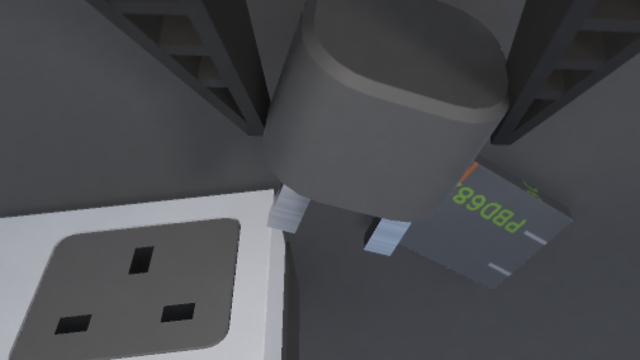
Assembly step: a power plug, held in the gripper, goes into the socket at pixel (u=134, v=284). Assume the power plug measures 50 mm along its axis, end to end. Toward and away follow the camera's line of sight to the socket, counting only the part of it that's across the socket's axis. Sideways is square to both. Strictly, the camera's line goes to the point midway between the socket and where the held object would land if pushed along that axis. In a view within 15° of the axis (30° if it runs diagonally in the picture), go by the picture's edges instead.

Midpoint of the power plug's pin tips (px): (332,202)
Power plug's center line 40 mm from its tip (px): (394,77)
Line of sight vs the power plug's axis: 42°
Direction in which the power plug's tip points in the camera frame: [-0.35, 0.66, 0.67]
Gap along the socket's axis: 8.2 mm
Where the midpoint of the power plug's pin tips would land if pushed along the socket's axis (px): (336,228)
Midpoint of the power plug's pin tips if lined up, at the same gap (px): (124,258)
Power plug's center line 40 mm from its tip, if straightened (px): (311,50)
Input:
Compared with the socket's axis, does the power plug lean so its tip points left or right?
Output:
Left
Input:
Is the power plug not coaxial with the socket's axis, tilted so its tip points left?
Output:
Yes
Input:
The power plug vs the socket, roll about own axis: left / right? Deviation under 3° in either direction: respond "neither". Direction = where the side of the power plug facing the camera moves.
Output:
Left
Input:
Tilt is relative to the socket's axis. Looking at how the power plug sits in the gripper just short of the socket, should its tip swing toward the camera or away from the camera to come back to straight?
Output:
Its tip should swing 17° toward the camera.
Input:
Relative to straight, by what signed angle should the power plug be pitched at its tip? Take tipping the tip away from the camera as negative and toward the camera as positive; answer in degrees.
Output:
+17°
